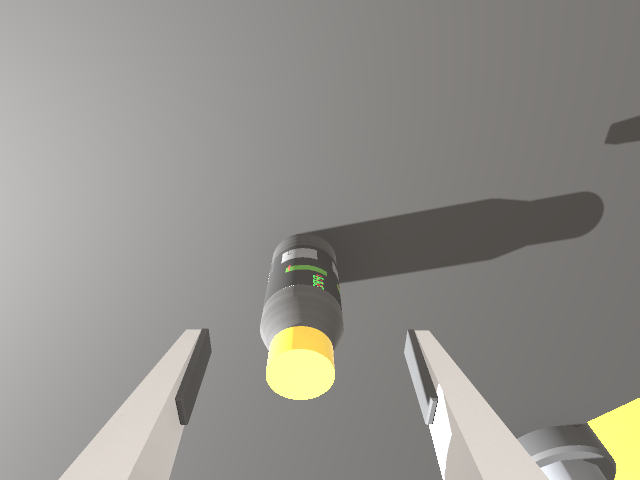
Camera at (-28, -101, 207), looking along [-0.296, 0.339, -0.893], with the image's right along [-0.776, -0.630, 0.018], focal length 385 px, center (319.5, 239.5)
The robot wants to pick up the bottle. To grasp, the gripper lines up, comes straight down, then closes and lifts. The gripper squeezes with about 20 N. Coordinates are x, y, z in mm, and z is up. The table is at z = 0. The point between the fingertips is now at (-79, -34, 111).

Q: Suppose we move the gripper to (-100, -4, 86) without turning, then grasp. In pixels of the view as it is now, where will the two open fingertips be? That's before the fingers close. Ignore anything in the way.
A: (230, 365) and (377, 366)

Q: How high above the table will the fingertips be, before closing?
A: 86 mm

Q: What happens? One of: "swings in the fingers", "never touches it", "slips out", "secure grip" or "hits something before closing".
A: secure grip
